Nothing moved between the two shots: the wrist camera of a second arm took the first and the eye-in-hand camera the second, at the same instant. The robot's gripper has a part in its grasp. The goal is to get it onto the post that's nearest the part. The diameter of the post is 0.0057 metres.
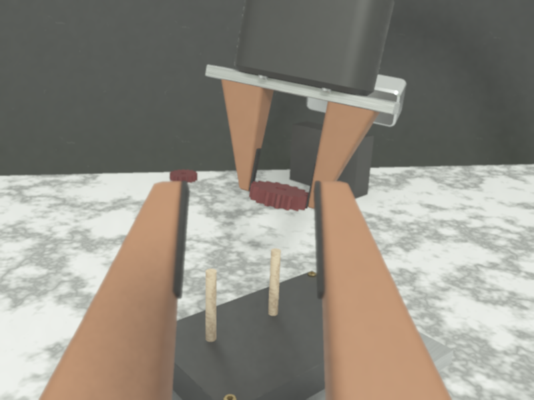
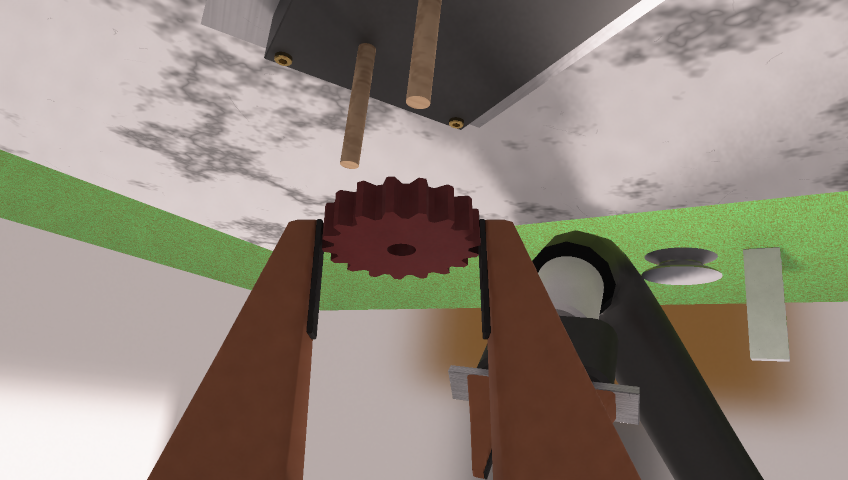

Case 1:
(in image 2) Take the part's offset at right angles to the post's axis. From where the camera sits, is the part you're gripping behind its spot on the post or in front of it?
In front
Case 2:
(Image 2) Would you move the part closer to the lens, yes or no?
No
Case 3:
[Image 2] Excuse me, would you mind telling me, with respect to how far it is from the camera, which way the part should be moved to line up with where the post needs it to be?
Farther from the camera
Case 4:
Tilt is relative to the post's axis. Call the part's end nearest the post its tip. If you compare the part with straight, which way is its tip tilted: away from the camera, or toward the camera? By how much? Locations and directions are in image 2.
Away from the camera, 9 degrees
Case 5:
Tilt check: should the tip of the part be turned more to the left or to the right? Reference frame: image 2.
right
